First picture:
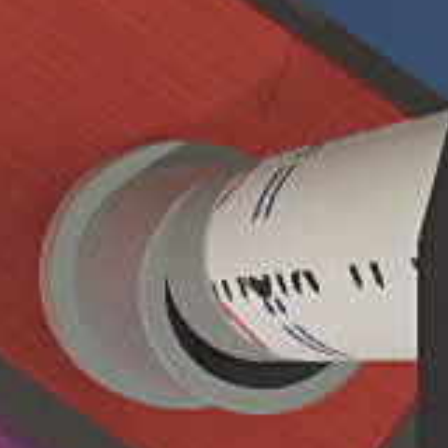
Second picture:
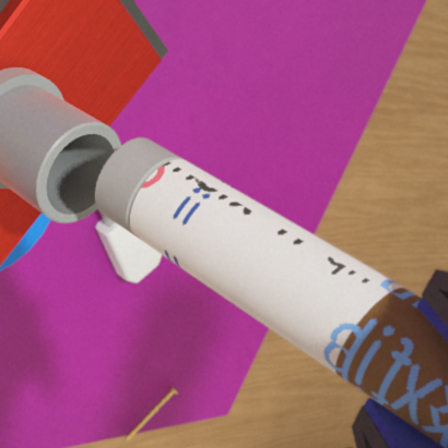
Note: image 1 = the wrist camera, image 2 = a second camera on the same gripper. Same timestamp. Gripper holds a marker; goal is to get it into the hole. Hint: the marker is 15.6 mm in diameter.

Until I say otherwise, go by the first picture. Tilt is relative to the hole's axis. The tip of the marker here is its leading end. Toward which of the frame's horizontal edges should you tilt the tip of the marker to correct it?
Toward the top edge

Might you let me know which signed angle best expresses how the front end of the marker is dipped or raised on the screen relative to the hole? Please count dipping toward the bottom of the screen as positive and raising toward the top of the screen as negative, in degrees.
+6°

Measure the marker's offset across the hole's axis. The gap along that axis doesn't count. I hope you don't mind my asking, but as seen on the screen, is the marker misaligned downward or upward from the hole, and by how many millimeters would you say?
Upward, 2.2 mm

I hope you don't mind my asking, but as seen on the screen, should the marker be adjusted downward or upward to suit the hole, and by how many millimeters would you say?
Downward, 2.2 mm

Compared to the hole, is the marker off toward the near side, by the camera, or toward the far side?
Toward the near side, 3.6 mm.

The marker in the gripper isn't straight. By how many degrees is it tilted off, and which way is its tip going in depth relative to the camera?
2°, tip toward the camera
